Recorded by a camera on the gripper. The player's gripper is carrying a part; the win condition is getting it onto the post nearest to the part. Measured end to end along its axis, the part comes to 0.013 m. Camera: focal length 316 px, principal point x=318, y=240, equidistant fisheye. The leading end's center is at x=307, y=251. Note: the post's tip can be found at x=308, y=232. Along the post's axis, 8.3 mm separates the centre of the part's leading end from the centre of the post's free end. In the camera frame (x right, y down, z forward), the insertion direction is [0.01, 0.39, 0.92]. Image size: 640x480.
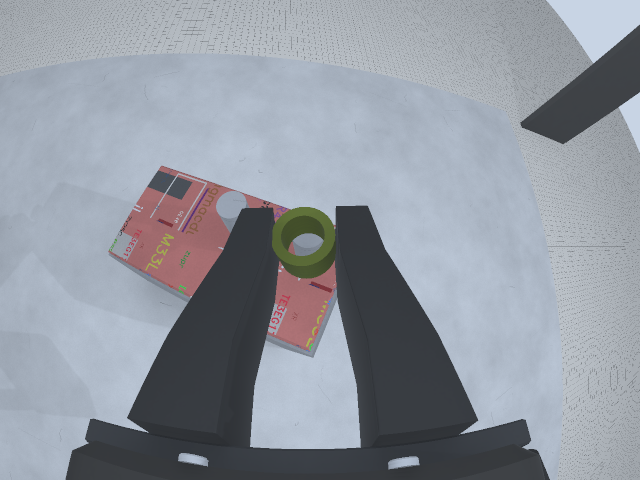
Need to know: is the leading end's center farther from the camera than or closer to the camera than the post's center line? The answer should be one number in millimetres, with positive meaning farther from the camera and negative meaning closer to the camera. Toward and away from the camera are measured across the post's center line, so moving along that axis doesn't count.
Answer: -10.7
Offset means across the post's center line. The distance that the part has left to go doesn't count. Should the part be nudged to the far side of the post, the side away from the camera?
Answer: Yes
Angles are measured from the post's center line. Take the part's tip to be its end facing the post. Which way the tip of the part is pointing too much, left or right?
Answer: It points too much to the right.
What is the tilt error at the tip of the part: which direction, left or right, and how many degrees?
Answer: Right, 4.1°
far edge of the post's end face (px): x=306, y=217
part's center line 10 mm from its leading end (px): x=303, y=239
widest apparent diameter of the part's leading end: 57 px
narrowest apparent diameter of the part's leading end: 53 px
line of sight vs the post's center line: 24.7°
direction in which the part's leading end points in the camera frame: [0.08, 0.39, 0.92]
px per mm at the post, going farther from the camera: 2.5
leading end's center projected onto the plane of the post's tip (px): x=308, y=259
